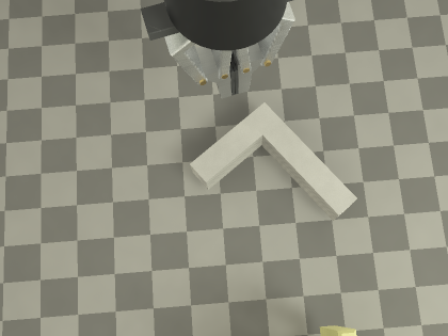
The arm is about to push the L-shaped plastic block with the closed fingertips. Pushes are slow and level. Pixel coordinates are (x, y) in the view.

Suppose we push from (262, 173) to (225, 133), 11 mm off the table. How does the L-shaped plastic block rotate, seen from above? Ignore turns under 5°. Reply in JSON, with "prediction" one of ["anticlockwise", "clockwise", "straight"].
{"prediction": "clockwise"}
